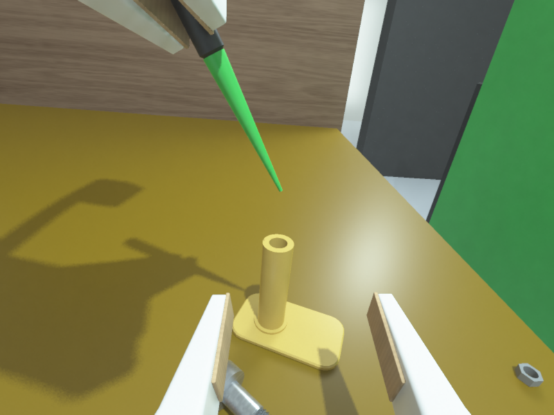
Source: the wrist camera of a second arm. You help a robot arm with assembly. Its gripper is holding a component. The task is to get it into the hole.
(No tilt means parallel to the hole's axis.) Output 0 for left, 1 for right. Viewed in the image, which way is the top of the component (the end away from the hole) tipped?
0

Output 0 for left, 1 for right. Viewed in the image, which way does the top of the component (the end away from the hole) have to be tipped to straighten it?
1

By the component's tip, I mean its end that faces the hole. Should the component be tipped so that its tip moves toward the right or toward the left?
Its tip should move toward the left.

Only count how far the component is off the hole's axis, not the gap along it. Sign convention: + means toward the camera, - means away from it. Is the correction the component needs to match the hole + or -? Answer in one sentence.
The correction is -.

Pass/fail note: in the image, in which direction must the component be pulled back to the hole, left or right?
Right

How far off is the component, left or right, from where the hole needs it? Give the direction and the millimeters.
1.1 mm left

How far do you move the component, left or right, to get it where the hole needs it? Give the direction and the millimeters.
1.1 mm right

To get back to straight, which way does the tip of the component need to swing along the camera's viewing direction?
Toward the camera

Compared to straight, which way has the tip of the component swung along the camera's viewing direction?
Away from the camera
